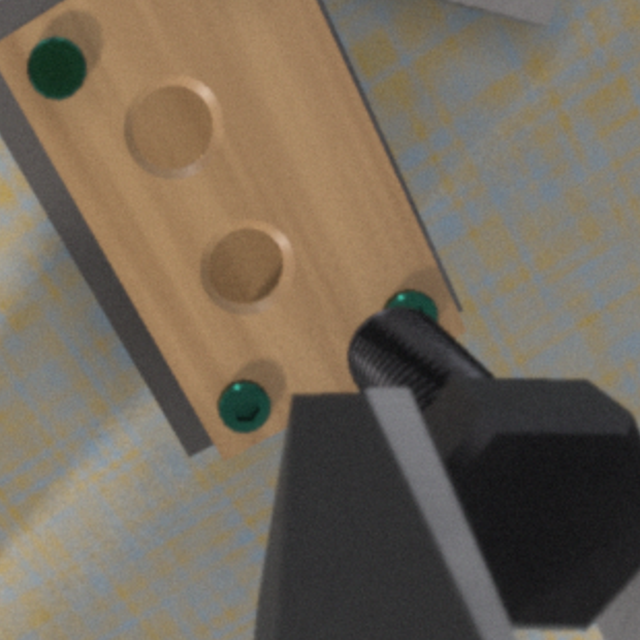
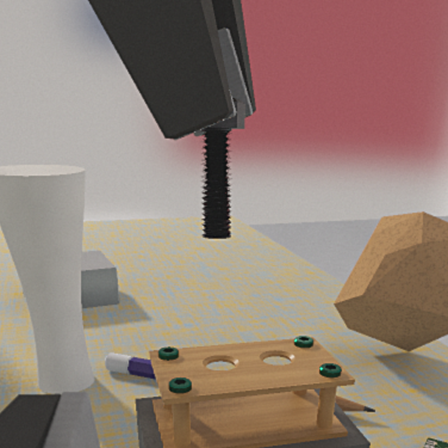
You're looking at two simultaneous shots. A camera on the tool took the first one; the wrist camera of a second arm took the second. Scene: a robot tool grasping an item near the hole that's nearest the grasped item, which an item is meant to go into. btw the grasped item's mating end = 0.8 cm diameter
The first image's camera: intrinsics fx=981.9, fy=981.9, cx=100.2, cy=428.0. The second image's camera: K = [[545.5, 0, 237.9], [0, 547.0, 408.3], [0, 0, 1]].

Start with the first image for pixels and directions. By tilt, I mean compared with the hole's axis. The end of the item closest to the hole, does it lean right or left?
It leans right.
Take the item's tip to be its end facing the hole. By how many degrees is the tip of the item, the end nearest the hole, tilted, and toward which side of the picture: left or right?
4° to the right
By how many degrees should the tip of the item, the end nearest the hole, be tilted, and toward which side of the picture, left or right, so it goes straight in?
4° to the left
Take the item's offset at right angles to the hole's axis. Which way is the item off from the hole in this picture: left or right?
right
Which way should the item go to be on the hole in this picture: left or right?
left
